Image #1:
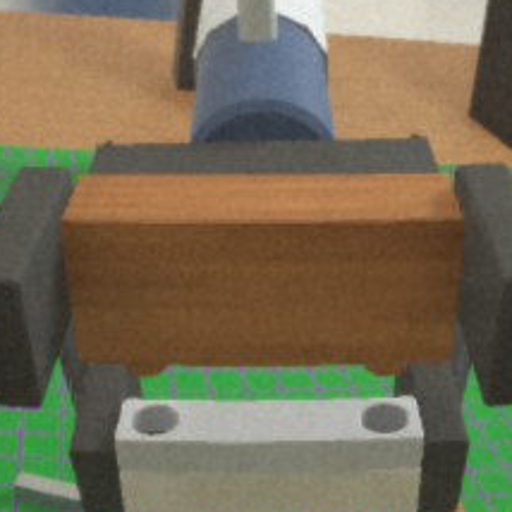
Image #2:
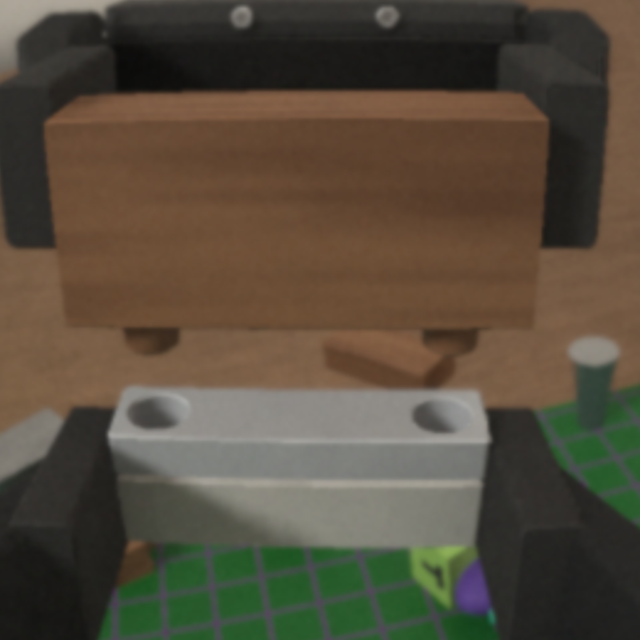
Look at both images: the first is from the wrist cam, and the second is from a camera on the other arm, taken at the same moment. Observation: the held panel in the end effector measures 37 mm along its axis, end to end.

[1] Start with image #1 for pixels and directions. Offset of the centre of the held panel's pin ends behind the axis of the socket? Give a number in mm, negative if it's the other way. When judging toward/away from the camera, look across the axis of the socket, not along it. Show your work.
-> Image #1: leading end at x=265, y=367, socket at x=268, y=420
Image #2: leading end at x=300, y=345, socket at x=299, y=413
Let g be the gap along the axis, d the offset away from image #1's camera, and s the offset to the right in image #1
s ≈ -0.3 mm
In image #1 it looks 10.3 mm out along the axis: 0.79 g + 0.61 d = 10.3
In image #2 it looks 10.3 mm out along the axis: 0.81 g - 0.58 d + 0.02 s = 10.3
Solving: g = 12.9 mm, d = 0.2 mm
Answer: +0.2
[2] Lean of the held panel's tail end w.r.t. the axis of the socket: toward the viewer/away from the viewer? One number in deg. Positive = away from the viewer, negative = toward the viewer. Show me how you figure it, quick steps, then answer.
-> Leading end at x=265, y=367
30 mm back along its center line: x=262, y=233
If it were straight, that would be at x=261, y=226
The difference has a component of 5.9 px toward the viewer
At about 2.44 px/mm, that's 5.9 / 2.44 = 2.4 mm
Its tail end leans asin(2.4 / 30) = 5° that way, so its leading end points away from the viewer
Answer: -5
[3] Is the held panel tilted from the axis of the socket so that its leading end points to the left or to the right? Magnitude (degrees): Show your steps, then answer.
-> Leading end at x=265, y=367
30 mm back along its center line: x=262, y=233
If it were straight, that would be at x=261, y=226
The difference has a component of 0.8 px to the right
At about 5.73 px/mm, that's 0.8 / 5.73 = 0.1 mm
Its tail end leans asin(0.1 / 30) = 0° that way
Answer: 0°
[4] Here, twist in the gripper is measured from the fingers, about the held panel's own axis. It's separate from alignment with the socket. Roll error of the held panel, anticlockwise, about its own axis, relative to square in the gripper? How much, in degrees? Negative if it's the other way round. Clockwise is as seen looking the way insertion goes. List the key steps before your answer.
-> Across its leading end, its midline runs from x=125, y=365 to x=405, y=364
Square in the fingers, that would run from x=125, y=365 to x=405, y=364
So it's rolled about 0°
Answer: 0
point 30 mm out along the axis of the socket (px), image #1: x=265, y=290
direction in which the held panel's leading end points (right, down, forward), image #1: [0.00, 0.94, 0.33]
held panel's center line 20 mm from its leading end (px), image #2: x=297, y=220
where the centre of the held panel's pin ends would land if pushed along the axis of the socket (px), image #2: x=301, y=414
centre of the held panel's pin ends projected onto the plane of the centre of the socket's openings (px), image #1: x=266, y=419
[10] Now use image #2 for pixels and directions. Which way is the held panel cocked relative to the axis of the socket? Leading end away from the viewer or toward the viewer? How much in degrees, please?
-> 5° toward
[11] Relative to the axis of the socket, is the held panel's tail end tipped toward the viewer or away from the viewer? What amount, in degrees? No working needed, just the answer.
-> 5° away
